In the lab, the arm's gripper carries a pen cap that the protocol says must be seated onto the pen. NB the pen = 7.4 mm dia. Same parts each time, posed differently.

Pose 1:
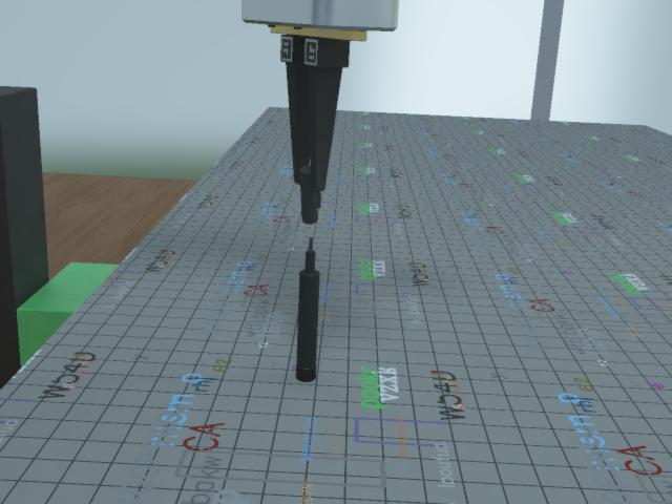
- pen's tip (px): (311, 237)
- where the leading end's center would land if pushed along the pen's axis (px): (309, 238)
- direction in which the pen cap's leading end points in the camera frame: [0.01, 0.79, 0.61]

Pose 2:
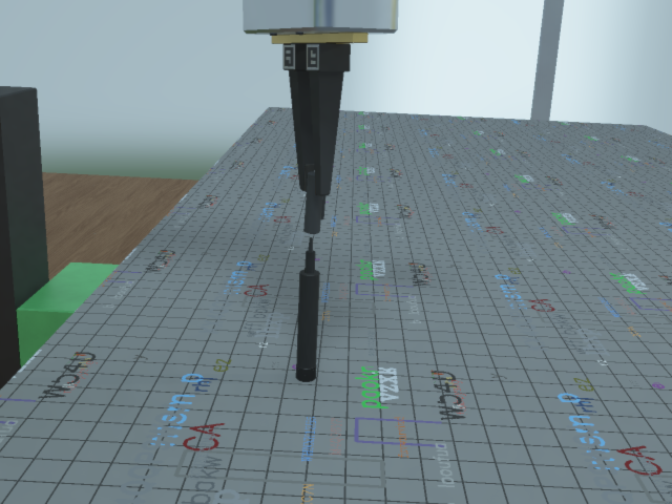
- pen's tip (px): (311, 237)
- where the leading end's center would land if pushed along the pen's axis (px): (311, 241)
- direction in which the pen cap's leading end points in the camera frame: [-0.08, 0.93, 0.35]

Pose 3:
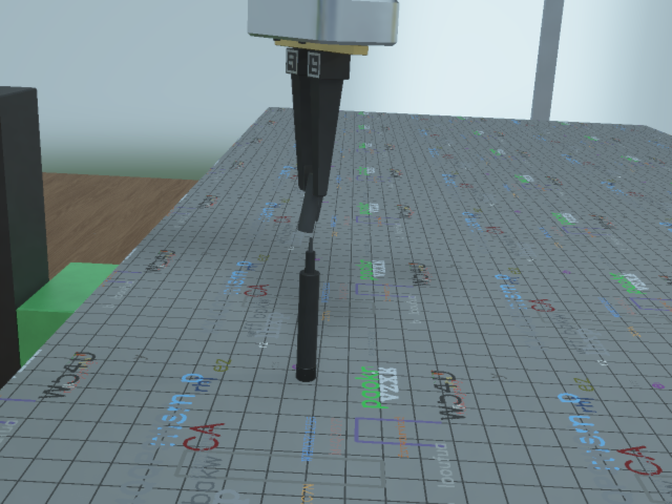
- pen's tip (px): (311, 237)
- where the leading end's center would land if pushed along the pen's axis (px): (304, 234)
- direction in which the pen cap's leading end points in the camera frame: [-0.21, 0.96, 0.20]

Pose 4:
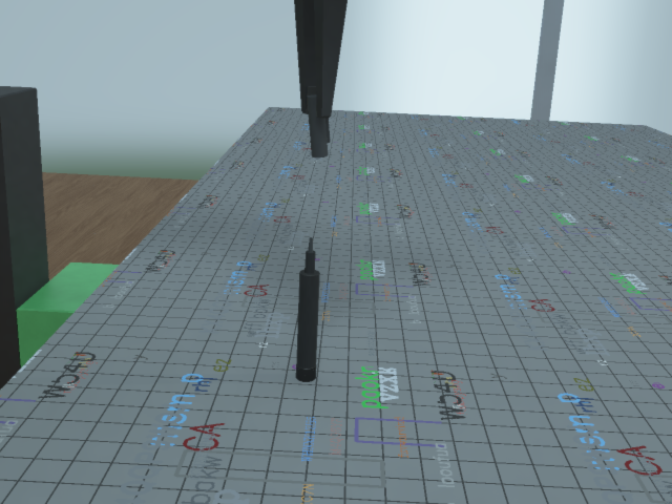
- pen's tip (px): (311, 237)
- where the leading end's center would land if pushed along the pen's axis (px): (316, 236)
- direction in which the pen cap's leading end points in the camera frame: [0.07, 0.94, 0.32]

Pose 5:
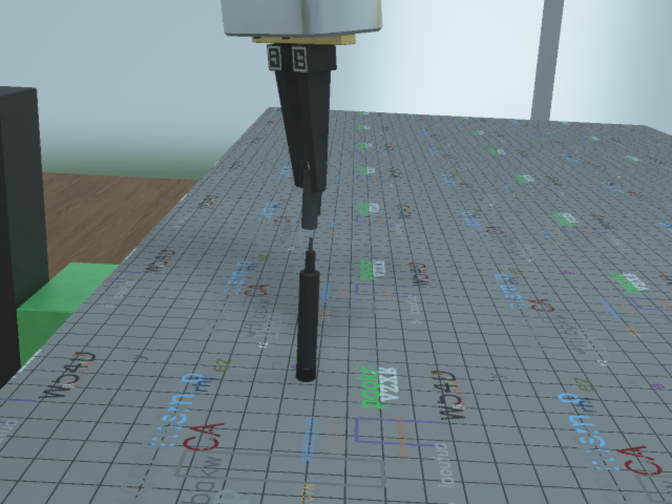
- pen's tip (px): (311, 237)
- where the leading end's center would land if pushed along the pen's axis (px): (308, 237)
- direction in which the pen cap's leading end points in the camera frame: [-0.05, 0.96, 0.28]
